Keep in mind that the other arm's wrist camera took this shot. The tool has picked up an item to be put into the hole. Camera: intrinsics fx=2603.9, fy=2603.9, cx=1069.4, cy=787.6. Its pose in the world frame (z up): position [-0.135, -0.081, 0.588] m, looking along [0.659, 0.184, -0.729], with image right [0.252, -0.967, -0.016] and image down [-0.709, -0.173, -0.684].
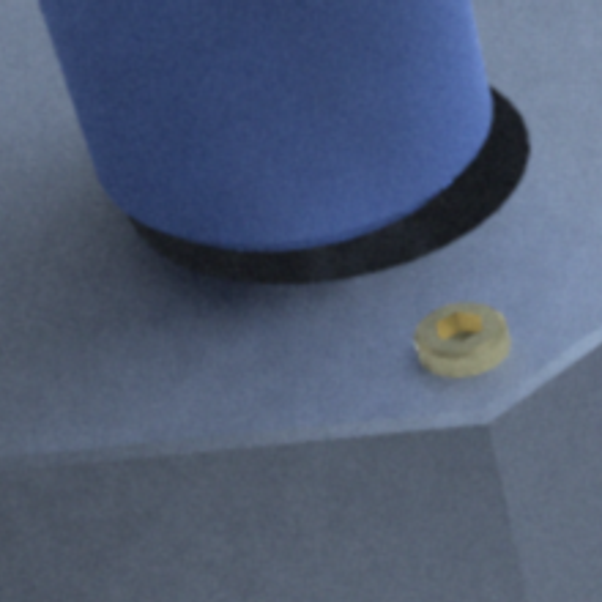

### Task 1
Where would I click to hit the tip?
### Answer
(301, 152)

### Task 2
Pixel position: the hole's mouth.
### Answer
(329, 165)

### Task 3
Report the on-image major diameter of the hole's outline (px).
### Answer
409 px

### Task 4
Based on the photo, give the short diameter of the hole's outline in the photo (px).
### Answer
218 px

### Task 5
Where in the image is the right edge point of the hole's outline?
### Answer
(526, 126)

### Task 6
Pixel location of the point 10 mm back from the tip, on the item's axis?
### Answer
(269, 35)

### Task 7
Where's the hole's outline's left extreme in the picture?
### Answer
(124, 205)

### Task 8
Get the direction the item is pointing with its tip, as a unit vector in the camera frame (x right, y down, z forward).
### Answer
[0.02, 0.68, 0.73]

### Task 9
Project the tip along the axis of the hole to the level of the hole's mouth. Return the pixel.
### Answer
(305, 168)

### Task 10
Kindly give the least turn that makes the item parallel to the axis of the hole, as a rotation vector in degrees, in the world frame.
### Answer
[0, 0, 0]

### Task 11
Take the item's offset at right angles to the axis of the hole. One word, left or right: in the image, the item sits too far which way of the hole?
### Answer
left

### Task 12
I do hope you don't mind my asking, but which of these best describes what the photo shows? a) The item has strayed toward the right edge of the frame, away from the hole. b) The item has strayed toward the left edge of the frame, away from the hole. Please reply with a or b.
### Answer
b

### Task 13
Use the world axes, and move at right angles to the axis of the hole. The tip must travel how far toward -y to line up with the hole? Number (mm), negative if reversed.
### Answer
+1.6

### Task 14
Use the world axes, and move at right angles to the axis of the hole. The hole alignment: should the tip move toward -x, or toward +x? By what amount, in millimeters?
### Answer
+x, 0.8 mm

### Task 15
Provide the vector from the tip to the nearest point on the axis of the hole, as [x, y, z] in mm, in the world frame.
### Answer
[0.8, -1.6, 0.0]
